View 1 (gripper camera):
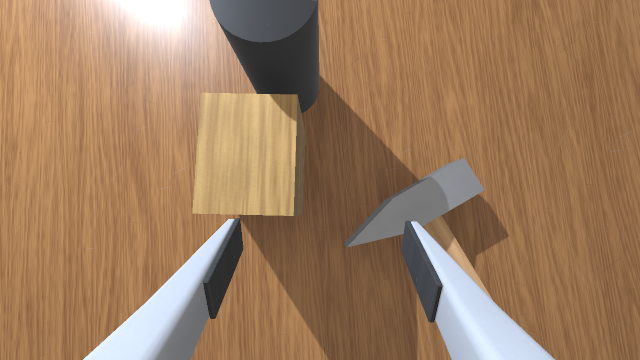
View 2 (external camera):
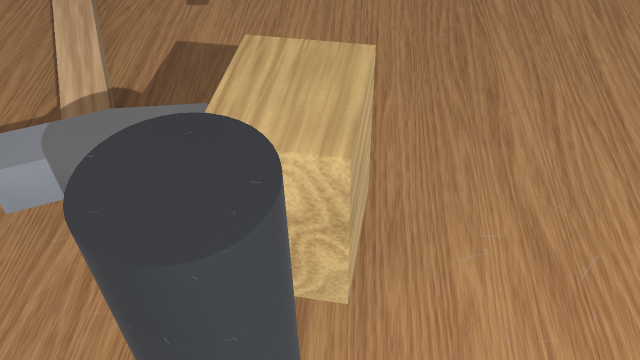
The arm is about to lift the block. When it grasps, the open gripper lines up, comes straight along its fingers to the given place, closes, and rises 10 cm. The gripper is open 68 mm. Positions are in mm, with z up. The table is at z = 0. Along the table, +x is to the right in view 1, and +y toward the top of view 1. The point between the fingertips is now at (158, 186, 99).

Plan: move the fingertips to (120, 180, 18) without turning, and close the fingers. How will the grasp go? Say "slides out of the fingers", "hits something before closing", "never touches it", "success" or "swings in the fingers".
never touches it

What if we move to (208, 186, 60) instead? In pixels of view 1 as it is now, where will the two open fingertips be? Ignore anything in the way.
(350, 228) and (473, 230)

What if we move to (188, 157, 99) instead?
(313, 305) and (478, 308)

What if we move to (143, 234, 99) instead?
(210, 122) and (364, 124)

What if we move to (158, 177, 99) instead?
(241, 255) and (403, 257)
